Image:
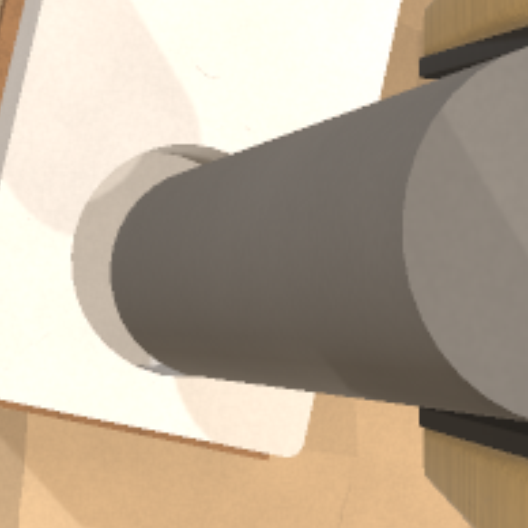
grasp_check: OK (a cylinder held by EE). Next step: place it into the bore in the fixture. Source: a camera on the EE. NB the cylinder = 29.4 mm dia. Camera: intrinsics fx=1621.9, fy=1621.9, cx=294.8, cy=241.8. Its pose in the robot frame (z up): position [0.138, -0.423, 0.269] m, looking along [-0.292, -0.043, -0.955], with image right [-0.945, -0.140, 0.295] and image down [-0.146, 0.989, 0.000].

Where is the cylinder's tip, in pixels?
(214, 272)

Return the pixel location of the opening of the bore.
(187, 260)

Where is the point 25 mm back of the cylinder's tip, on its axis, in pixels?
(265, 266)

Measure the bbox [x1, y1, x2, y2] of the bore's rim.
[71, 145, 297, 376]

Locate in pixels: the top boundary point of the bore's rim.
(187, 144)

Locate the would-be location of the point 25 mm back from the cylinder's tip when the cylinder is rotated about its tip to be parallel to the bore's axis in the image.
(263, 276)

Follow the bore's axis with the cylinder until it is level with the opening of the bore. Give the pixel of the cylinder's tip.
(186, 270)

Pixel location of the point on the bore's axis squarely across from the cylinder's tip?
(215, 262)

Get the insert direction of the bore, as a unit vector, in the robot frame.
[0.00, 0.00, -1.00]

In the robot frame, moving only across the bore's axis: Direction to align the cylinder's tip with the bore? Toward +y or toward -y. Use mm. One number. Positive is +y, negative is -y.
-1.5

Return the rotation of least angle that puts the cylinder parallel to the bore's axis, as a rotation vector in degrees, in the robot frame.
[-3, 0, 0]

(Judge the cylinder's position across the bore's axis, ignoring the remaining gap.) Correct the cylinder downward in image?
No

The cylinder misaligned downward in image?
Yes

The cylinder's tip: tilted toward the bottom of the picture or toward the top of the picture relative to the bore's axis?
Down

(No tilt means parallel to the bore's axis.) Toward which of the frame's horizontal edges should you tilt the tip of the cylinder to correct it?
Toward the top edge

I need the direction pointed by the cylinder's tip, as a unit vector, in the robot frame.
[0.00, 0.05, -1.00]

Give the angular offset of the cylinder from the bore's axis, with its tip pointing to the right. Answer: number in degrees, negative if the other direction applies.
-1

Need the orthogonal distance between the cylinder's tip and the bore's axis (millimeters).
1.5
